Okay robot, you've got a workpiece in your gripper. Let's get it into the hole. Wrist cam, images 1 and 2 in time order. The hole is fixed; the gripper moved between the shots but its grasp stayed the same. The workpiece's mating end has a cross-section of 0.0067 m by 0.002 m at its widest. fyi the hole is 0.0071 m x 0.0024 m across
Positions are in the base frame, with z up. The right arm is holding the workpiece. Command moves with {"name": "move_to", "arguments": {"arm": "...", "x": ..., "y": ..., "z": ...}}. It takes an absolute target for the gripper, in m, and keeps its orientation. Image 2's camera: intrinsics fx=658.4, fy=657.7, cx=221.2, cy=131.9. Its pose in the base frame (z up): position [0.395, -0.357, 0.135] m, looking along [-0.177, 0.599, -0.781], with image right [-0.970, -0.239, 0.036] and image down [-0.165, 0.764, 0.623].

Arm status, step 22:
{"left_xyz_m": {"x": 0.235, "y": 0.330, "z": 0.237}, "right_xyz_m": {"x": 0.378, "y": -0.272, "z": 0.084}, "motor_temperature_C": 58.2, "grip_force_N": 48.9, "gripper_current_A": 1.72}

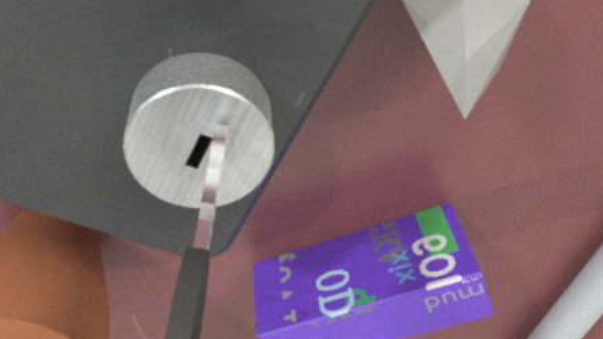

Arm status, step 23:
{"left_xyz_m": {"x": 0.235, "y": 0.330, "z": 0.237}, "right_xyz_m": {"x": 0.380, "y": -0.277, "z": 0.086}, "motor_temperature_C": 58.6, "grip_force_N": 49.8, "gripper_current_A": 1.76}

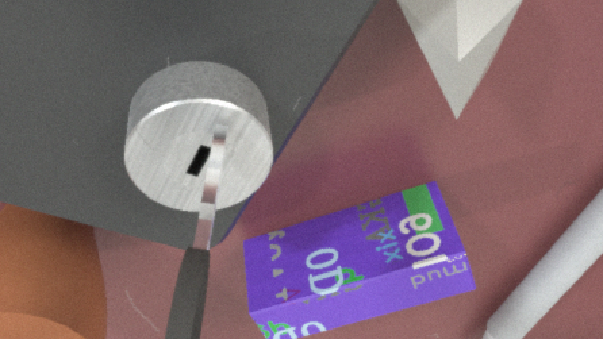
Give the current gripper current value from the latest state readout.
1.76 A

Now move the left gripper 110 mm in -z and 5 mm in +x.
{"name": "move_to", "arguments": {"arm": "left", "x": 0.240, "y": 0.330, "z": 0.127}}

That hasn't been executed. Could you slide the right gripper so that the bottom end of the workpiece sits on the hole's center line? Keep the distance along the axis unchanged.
{"name": "move_to", "arguments": {"arm": "right", "x": 0.382, "y": -0.269, "z": 0.086}}
